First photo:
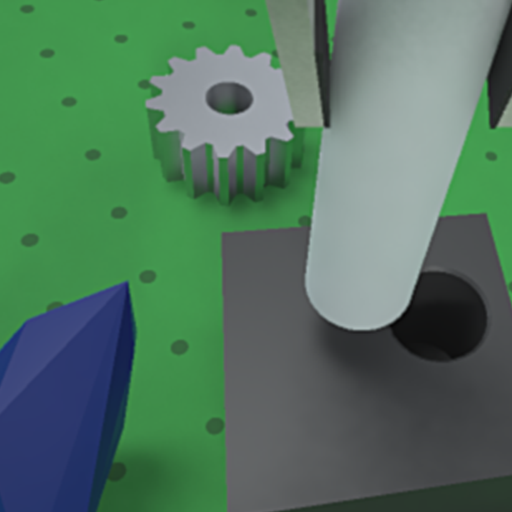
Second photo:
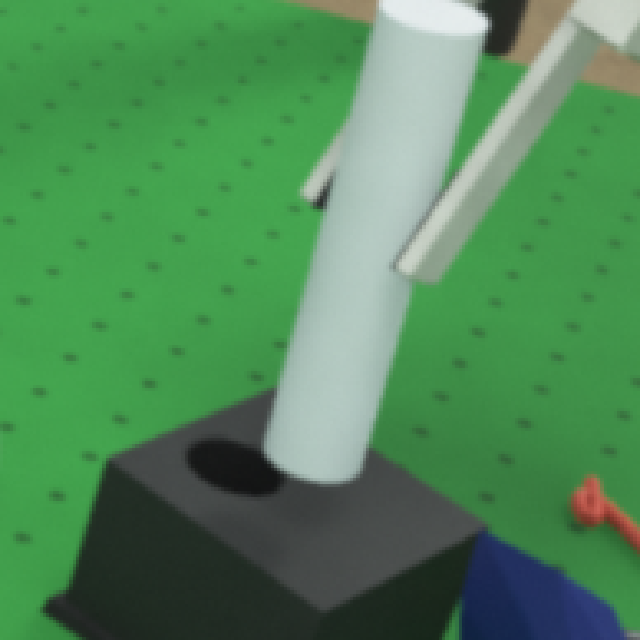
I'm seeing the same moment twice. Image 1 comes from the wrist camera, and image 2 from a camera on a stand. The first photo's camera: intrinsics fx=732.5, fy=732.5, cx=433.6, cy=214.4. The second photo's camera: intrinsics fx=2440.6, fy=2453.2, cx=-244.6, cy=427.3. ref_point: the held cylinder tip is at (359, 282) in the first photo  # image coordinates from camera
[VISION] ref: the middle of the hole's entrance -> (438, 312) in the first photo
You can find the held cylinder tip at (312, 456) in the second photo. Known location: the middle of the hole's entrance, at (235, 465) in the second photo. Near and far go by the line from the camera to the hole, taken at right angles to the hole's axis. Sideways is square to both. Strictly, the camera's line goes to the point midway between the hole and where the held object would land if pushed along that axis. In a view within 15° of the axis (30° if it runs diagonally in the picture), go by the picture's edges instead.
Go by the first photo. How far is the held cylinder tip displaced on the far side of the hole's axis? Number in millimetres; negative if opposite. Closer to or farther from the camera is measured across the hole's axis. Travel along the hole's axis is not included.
-5
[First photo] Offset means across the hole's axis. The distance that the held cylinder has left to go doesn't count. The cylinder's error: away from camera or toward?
Toward the camera.
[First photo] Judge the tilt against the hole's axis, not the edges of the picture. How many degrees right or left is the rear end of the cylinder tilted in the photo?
3.8° right.
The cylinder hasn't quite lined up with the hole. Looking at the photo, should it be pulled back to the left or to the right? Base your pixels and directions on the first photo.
It should be pulled back to the right.
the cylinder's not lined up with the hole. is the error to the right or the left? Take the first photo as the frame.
to the left
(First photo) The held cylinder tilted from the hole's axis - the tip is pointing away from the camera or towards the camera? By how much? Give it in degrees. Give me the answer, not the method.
Towards, 1.1°
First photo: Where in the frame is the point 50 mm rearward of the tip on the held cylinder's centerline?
(397, 113)
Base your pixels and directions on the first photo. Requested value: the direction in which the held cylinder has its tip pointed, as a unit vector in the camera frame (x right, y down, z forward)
[-0.20, 0.59, 0.78]
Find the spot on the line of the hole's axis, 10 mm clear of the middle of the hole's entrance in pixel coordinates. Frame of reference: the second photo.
(246, 430)
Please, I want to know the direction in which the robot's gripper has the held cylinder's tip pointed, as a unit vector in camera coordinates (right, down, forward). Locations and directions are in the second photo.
[-0.12, 0.85, 0.51]
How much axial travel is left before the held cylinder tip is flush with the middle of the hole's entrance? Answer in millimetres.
15 mm
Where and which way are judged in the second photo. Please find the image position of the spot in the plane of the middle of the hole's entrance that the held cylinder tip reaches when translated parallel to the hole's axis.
(293, 508)
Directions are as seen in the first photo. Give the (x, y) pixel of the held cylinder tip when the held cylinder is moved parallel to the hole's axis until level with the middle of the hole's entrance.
(356, 316)
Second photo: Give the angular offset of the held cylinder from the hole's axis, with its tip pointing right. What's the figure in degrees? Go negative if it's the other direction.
+3.4
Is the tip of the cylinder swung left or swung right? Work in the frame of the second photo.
It's swung right.
